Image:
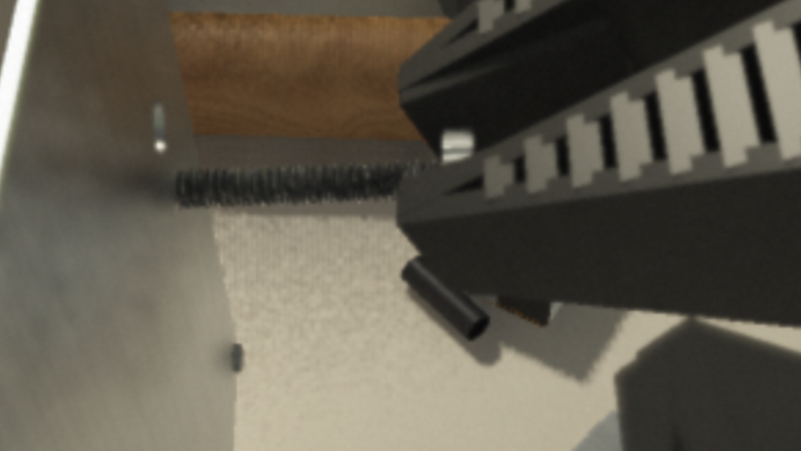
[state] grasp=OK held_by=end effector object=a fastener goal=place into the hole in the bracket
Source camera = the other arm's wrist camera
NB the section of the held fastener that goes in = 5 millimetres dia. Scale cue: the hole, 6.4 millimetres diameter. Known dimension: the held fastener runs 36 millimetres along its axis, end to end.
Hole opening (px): [159, 126]
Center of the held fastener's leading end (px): [176, 189]
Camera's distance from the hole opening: 14.9 cm
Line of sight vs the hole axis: 80°
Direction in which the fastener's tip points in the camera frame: [-1.00, 0.03, 0.07]
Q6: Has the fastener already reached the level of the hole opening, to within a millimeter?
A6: Yes
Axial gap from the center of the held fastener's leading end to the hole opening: 0 mm
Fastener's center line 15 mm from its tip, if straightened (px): [299, 185]
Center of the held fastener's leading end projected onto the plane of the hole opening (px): [173, 189]
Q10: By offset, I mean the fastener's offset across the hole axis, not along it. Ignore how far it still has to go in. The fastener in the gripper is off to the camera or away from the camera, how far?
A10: Away from the camera, 7 mm.
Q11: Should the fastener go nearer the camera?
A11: Yes
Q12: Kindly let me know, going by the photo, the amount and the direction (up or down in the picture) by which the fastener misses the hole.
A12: Down, 8 mm
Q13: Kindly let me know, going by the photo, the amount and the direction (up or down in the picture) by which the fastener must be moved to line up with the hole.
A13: Up, 8 mm
